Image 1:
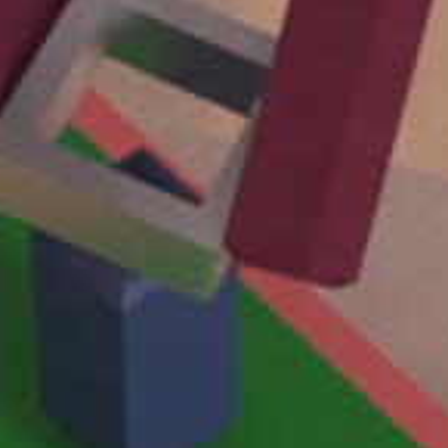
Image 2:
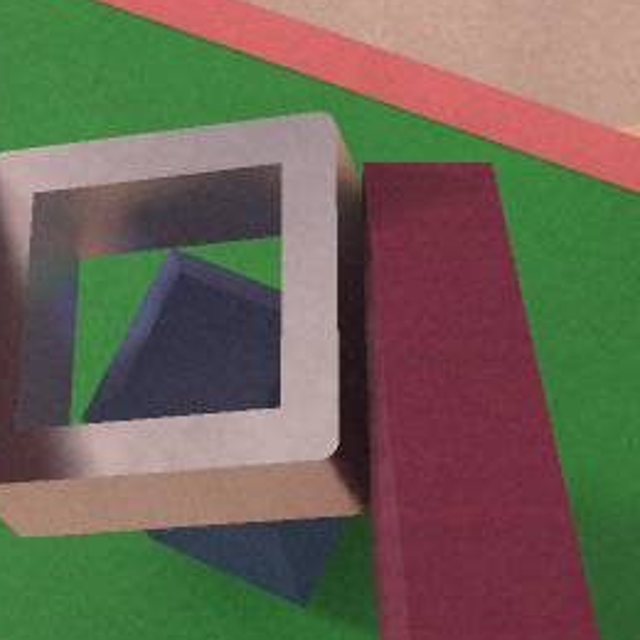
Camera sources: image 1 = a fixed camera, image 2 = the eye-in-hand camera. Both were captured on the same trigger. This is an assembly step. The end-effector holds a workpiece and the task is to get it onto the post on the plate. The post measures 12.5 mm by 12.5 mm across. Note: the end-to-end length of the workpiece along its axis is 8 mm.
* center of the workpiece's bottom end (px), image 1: (146,156)
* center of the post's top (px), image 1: (132,211)
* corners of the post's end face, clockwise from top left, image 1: (61,207), (139,155), (204,215), (125,269)
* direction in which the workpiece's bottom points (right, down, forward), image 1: [-0.14, 0.63, 0.76]
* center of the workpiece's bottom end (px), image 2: (192,357)
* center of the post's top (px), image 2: (211,356)
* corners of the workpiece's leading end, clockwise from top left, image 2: (36,220), (366,181), (372,515), (12,540)
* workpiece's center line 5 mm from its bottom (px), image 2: (167,320)
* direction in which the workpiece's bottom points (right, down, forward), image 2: [0.31, 0.50, 0.81]
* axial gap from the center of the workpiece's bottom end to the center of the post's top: 5.1 mm
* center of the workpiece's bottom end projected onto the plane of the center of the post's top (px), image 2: (204,387)
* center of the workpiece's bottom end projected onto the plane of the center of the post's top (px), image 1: (147,196)
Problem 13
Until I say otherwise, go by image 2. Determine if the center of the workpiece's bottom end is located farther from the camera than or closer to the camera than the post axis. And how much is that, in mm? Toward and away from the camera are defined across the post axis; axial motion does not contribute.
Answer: closer, 1.7 mm
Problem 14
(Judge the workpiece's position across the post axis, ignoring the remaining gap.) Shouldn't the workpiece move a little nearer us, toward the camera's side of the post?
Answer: No
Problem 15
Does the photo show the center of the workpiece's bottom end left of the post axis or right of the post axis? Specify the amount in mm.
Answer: left, 1.1 mm
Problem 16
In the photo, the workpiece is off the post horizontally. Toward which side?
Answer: The left side
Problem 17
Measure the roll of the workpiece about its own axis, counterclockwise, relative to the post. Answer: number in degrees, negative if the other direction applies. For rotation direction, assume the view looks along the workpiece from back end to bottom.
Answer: +25
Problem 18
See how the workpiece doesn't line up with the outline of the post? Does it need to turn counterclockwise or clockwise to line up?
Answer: clockwise
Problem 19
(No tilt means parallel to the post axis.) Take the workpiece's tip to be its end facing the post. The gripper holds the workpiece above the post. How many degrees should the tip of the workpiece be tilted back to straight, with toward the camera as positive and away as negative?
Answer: -7°
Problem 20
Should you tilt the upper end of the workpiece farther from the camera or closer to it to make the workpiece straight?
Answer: closer
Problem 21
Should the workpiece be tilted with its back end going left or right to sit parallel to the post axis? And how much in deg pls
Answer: right, 6°
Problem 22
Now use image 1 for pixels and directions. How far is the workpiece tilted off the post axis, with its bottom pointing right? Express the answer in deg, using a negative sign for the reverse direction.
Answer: -6
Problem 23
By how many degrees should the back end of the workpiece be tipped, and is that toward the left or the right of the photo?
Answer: 6°, toward the left.
